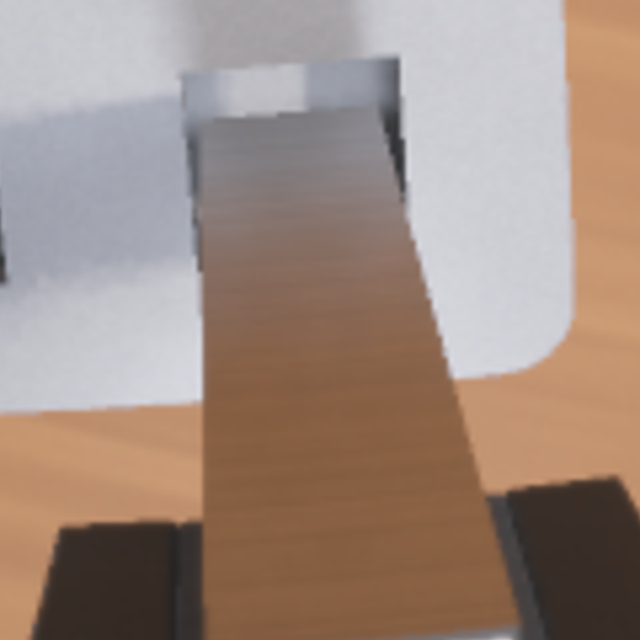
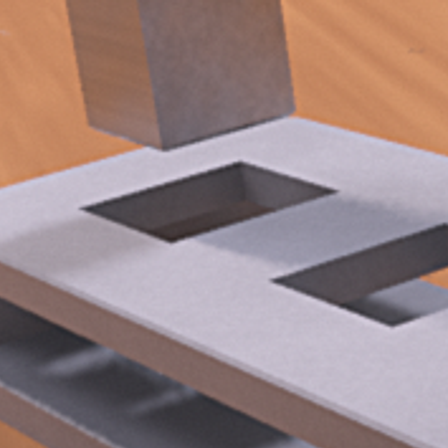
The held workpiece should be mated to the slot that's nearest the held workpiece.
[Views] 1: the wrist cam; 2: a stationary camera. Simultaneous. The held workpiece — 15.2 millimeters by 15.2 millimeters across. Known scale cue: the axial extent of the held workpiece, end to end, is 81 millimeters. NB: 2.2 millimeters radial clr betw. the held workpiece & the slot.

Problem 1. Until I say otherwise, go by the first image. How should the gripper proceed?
It's lined up and straight, so push it straight in.
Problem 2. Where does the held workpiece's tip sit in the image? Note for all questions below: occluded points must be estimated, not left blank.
[294, 191]
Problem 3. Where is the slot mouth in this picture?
[297, 166]
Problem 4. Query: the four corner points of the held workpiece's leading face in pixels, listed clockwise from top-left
[206, 123], [370, 109], [380, 257], [219, 271]
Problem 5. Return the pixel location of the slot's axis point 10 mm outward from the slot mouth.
[302, 206]
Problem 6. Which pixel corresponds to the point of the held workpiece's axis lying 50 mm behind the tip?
[332, 471]
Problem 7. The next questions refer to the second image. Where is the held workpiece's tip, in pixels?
[191, 123]
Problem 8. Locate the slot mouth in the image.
[207, 200]
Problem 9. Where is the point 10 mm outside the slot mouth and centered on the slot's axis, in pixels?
[191, 101]
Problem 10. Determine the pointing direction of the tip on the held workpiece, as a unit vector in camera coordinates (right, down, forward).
[0.12, 0.88, 0.45]
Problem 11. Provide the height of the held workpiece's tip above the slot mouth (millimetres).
8.0 mm
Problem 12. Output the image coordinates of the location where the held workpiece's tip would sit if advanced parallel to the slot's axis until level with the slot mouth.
[204, 202]
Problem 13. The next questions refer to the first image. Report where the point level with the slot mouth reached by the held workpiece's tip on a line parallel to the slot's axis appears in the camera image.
[290, 159]
